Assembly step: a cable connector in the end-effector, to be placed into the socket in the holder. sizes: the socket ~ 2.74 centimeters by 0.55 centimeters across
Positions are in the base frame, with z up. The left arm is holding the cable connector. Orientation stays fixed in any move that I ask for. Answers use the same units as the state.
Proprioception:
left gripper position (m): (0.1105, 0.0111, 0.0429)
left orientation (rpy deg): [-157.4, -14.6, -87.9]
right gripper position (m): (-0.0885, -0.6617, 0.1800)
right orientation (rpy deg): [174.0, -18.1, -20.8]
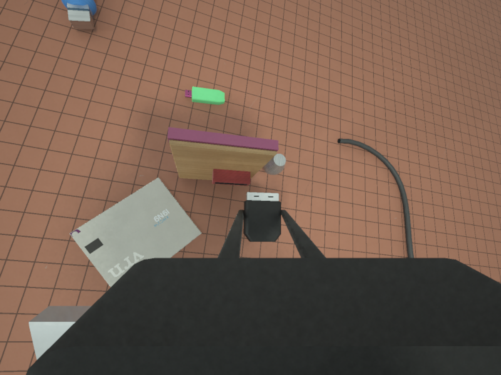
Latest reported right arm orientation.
[174.0, -18.1, -20.8]
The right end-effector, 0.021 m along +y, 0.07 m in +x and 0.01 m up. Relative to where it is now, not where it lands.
(0.0700, 0.0210, 0.0100)
